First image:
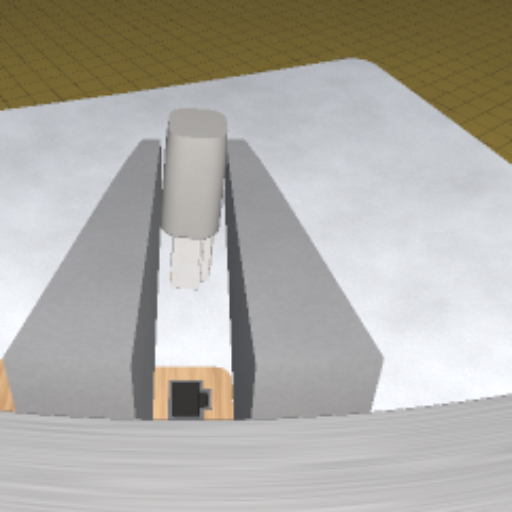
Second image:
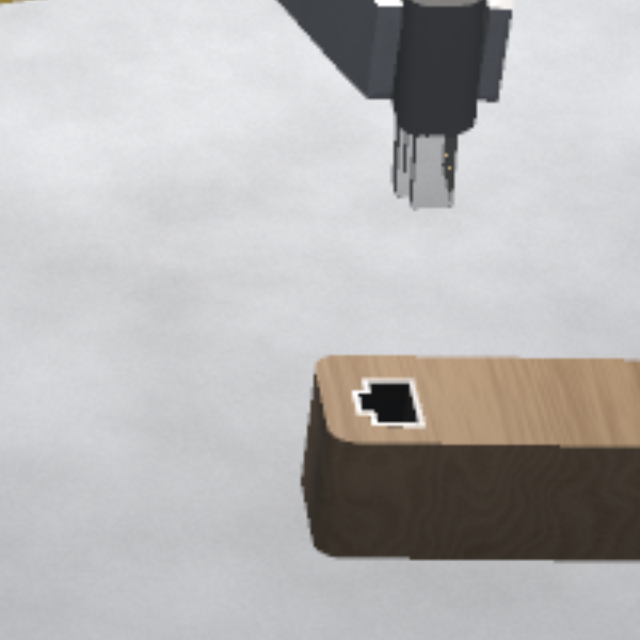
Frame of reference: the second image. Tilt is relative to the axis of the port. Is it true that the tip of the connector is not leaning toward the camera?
Yes
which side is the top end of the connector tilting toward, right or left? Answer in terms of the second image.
left
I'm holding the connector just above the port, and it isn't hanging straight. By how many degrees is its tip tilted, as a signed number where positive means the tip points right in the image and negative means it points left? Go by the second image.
3°
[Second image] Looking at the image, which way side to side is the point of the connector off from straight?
Right
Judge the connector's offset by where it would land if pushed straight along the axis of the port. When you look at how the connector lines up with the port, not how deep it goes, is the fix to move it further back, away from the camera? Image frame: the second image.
Yes
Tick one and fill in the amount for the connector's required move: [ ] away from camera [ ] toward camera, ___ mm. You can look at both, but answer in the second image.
Away from camera, 2.0 mm
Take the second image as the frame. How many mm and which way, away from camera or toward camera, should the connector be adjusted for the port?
2.0 mm away from the camera.
